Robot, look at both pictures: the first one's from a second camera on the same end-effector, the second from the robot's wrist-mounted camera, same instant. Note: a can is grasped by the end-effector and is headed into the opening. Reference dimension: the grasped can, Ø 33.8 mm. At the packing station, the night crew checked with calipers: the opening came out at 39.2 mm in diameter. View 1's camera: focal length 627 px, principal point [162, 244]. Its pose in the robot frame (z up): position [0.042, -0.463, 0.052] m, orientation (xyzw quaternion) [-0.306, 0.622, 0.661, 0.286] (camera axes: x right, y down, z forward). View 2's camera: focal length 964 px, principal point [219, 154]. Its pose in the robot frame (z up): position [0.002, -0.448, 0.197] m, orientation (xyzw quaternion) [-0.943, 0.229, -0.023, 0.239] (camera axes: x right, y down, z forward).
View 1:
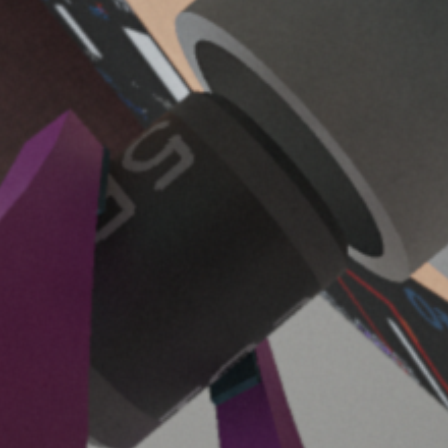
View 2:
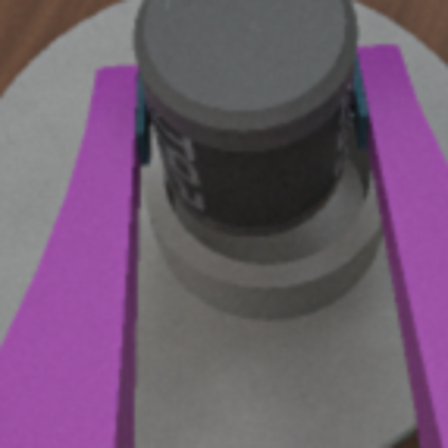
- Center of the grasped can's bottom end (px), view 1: [276, 173]
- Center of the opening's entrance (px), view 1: [283, 152]
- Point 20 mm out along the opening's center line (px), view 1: [176, 244]
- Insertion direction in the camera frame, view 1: [0.76, -0.65, -0.04]
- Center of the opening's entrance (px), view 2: [266, 166]
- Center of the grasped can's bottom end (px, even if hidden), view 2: [254, 157]
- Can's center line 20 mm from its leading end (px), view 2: [250, 102]
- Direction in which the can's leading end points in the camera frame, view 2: [0.07, 0.46, 0.88]
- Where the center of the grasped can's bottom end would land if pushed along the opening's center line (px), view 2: [254, 163]
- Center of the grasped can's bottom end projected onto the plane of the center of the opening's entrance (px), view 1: [289, 162]

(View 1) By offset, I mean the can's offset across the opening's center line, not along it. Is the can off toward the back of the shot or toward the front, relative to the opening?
Toward the back

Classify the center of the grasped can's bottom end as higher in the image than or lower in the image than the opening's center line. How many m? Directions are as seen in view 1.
0.002 m lower

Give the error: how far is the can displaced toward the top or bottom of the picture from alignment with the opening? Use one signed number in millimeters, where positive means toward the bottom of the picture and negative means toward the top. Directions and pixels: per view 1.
+2 mm

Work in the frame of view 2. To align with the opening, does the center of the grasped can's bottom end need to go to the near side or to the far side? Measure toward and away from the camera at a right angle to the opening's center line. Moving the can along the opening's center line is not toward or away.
Near side

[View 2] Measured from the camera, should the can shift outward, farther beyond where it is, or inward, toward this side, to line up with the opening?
Inward
